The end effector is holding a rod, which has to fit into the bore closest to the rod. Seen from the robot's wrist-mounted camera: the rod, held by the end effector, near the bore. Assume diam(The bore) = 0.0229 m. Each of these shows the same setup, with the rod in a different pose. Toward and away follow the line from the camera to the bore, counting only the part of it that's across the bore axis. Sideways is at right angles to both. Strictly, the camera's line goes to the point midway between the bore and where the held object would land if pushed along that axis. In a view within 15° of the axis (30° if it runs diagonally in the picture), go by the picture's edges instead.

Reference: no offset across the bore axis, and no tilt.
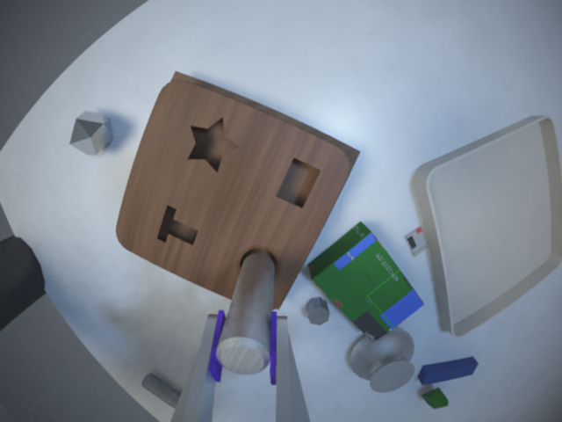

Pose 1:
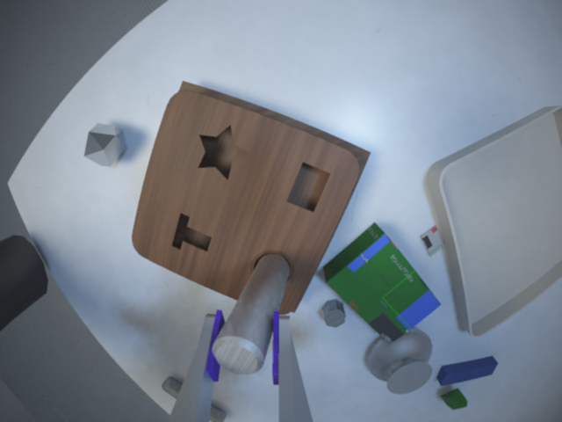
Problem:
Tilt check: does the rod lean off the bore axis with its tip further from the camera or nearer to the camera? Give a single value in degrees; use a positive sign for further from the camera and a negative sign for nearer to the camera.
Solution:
-0.9
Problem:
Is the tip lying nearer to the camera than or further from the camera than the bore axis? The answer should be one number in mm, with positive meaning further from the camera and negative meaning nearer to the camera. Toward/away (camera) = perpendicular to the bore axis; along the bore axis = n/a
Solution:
-3
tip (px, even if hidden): (273, 267)
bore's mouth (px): (272, 270)

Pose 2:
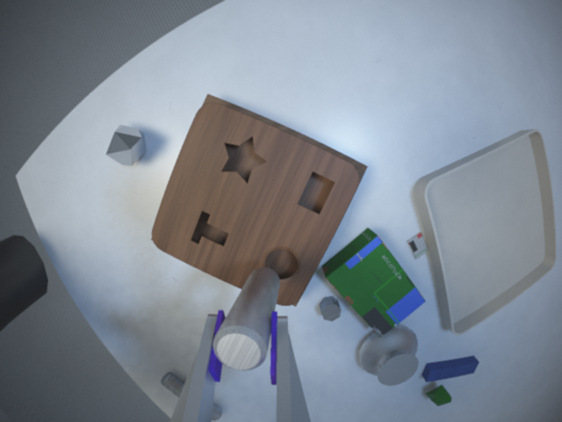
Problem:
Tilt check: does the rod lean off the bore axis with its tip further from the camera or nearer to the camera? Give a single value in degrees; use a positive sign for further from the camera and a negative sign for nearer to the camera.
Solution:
6.0
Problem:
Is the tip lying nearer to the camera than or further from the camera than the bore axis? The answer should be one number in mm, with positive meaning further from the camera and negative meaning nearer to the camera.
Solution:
2
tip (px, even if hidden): (264, 281)
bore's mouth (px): (281, 264)

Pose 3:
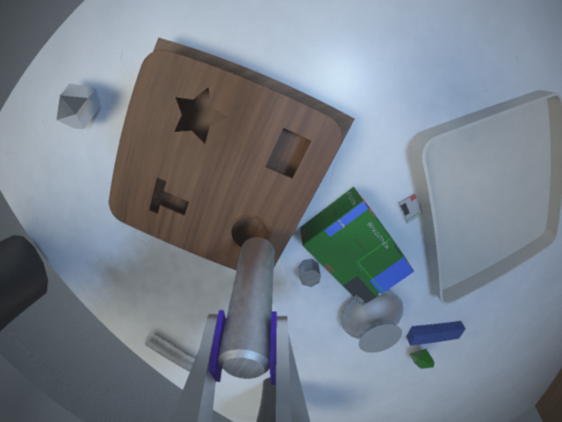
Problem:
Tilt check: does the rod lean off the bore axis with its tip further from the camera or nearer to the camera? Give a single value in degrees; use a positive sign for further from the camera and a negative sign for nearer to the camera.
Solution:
0.0
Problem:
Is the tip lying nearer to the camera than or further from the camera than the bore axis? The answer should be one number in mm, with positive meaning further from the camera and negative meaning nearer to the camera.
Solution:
3
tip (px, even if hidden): (257, 249)
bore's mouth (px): (249, 234)

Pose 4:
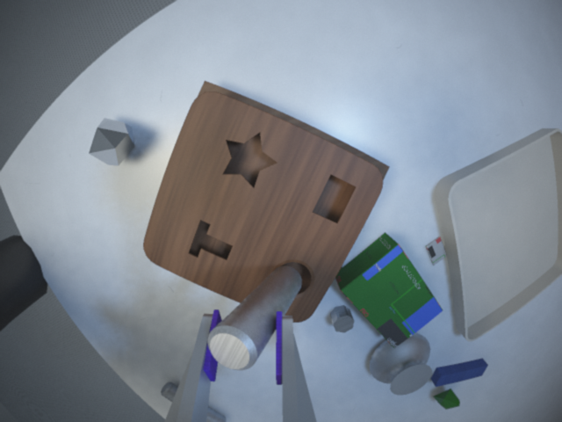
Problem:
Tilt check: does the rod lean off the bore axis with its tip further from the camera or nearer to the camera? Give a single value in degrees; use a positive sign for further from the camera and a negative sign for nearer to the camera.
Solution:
9.1
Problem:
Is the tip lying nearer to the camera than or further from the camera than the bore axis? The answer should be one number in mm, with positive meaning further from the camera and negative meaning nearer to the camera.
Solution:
-2
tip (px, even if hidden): (286, 280)
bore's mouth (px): (292, 279)

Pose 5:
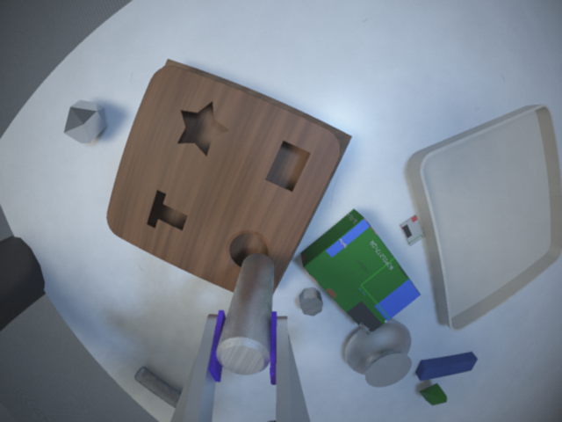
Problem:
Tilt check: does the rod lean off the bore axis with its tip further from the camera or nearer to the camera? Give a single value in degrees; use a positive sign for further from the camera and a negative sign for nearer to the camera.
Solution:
0.0
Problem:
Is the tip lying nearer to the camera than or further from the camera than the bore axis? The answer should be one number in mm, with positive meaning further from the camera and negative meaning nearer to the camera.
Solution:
8
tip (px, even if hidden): (258, 266)
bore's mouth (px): (248, 252)

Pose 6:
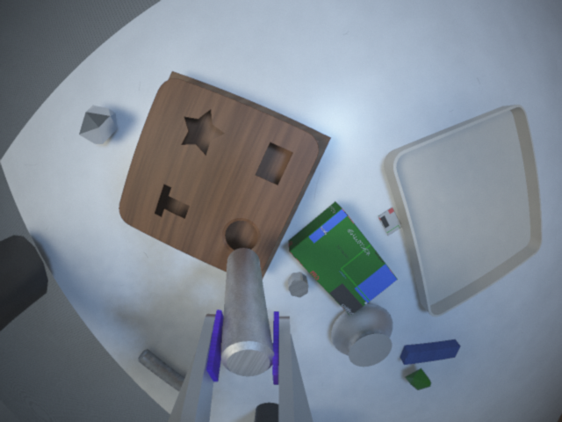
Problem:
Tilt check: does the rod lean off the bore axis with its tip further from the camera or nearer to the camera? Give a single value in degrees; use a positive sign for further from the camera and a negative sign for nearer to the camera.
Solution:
-0.8
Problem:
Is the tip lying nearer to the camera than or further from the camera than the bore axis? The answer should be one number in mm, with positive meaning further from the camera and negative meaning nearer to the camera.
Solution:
3
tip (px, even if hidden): (243, 261)
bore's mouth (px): (241, 237)

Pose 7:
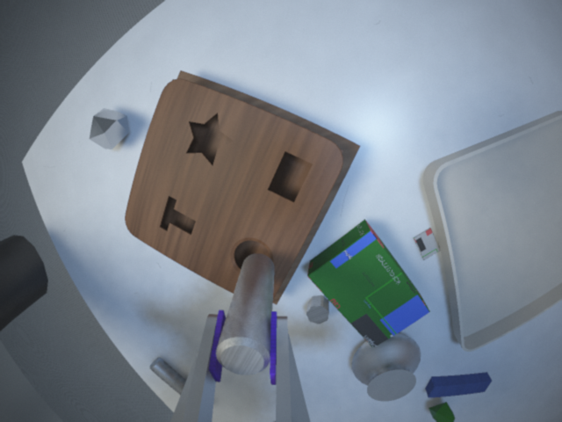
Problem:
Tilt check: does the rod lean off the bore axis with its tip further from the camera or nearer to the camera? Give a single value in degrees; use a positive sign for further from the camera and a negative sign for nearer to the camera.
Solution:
4.8
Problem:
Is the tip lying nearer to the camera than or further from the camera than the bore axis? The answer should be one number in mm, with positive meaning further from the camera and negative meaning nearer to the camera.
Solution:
0
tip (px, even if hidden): (258, 266)
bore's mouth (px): (251, 258)
